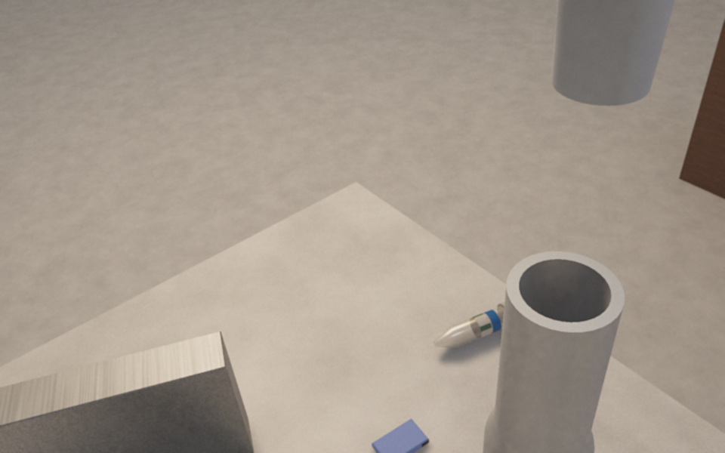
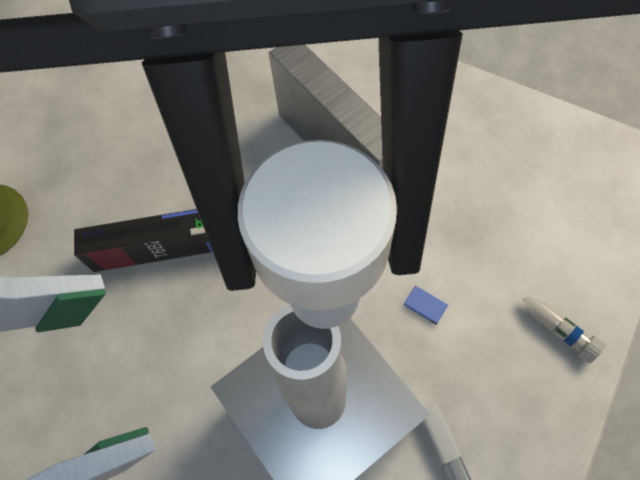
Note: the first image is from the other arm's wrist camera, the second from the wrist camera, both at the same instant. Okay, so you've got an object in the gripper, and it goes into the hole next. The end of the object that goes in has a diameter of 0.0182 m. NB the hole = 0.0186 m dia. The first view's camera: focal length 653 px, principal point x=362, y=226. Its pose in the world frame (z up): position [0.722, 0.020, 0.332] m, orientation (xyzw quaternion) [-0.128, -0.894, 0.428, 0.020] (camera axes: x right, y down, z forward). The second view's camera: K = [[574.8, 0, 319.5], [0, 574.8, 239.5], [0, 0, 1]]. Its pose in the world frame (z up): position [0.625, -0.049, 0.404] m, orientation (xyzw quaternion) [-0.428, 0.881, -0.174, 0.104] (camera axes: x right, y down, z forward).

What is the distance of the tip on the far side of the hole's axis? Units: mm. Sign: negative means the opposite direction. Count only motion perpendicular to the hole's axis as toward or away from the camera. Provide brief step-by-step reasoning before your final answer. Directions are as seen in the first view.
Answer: The first view: tip at x=600, y=82, hole at x=564, y=289
The second view: tip at x=324, y=293, hole at x=301, y=339
Let g be the gap along the axis, d the offset away from the first view's camera, and s the offset to the right in the first view
s ≈ 0.0 mm
In the first view it looks 36.6 mm out along the axis: 0.72 g + 0.69 d = 36.6
In the second view it looks 7.9 mm across the axis (right is positive): 0.98 d - 0.21 s = 7.9
Solving: g = 43.1 mm, d = 8.1 mm
Answer: 8.1
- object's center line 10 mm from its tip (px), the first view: x=609, y=27
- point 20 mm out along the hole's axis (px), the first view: x=577, y=213
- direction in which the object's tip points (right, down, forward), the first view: [0.07, 0.77, 0.63]
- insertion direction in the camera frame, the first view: [0.07, 0.77, 0.63]
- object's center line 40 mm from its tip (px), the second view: x=317, y=220
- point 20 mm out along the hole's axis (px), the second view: x=297, y=322
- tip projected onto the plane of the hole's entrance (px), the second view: x=328, y=338
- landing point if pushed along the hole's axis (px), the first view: x=568, y=263
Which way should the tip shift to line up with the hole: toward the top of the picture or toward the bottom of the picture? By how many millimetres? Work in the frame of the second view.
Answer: down, 0.5 mm
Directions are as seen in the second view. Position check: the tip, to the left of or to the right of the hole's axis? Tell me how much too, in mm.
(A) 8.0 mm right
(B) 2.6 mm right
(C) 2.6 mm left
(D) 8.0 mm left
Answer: A
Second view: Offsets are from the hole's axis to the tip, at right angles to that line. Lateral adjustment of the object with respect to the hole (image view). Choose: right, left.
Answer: Left
